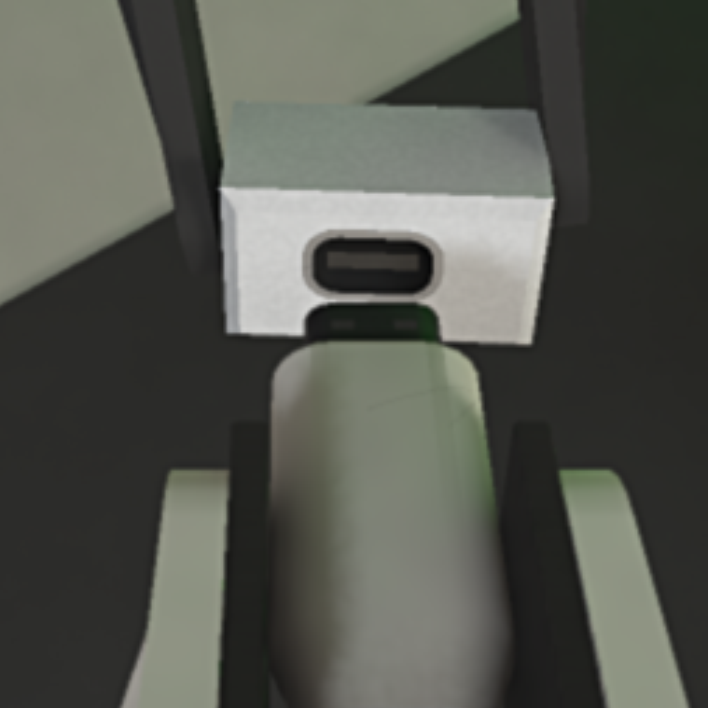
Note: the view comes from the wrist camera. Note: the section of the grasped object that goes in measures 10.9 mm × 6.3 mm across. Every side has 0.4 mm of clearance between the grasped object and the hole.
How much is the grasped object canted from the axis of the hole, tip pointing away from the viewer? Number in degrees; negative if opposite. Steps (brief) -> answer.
If it were straight, the grasped object would be seen about 43° from end-on
It's seen about 41° from end-on
Its tail end leans 43 - 41 = 2° toward the viewer, so its tip points away from the viewer
Final answer: 2
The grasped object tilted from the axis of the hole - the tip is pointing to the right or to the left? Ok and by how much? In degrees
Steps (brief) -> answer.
Tip at [371, 330]
30 mm back along its center line: [390, 633]
If it were straight, that would be at [364, 644]
The difference has a component of 26.1 px to the right
At about 15.5 px/mm, that's 26.1 / 15.5 = 1.7 mm
Its tail end leans asin(1.7 / 30) = 3° that way, so its tip points to the left
Final answer: Left, 3 degrees
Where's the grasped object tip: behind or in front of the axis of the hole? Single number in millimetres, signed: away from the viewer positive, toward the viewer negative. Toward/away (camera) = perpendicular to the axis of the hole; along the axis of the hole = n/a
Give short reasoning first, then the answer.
Tip at [371, 330], hole at [372, 266]
Gap along the axis ≈ 20.0 mm
Pushed straight in, it lands at [374, 181]
Its miss has a component of 84.7 px toward the viewer
Scale that way ≈ 8.41 px/mm
Offset = 84.7 / 8.41 = 10.1 mm
Final answer: -10.1
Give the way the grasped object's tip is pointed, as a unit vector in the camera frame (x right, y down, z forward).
[0.00, -0.65, 0.76]
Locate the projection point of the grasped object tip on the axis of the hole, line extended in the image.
[369, 417]
